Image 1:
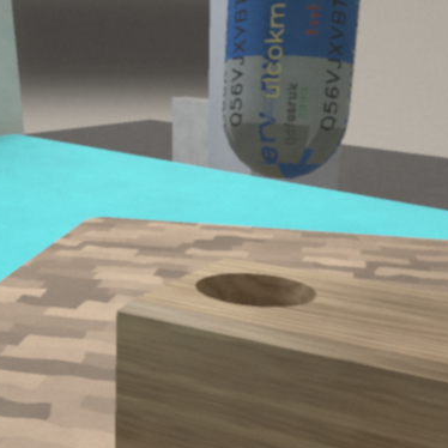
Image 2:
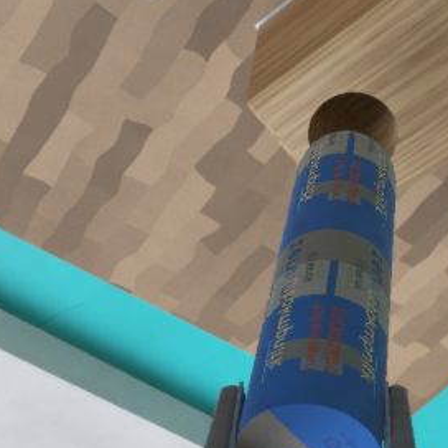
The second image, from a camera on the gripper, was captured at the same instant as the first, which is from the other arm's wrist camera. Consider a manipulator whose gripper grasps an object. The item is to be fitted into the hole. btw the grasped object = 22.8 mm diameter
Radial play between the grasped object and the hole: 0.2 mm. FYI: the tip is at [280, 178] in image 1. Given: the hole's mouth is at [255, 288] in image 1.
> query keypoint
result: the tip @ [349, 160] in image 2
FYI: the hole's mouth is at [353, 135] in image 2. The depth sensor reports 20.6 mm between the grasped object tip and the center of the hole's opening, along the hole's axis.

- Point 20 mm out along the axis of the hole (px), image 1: [265, 182]
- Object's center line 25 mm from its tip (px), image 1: [291, 31]
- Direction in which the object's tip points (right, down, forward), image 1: [-0.05, 0.97, 0.25]
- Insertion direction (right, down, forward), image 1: [-0.06, 0.94, 0.33]
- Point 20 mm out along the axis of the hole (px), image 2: [354, 174]
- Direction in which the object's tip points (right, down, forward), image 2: [0.05, -0.67, 0.74]
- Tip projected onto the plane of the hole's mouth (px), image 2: [348, 120]
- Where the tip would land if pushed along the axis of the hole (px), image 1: [270, 285]
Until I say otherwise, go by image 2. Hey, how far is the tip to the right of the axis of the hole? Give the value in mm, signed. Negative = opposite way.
-1.1
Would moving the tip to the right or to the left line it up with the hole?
Right
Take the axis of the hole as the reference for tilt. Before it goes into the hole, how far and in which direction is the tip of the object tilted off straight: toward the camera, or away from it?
2° away from the camera
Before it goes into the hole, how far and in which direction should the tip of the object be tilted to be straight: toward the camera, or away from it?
2° toward the camera
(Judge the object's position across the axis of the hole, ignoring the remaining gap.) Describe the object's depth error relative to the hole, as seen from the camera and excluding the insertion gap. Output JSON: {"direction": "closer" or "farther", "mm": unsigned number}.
{"direction": "closer", "mm": 4.2}
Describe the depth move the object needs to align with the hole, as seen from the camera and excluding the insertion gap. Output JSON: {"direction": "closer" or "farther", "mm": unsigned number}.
{"direction": "farther", "mm": 4.2}
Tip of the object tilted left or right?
Right
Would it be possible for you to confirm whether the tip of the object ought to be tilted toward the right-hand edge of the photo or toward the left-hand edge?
It ought to be tilted toward the left-hand edge.
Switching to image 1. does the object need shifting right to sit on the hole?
no
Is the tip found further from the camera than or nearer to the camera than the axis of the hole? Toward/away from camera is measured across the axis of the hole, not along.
Further
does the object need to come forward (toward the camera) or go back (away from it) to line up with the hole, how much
forward, 3.3 mm
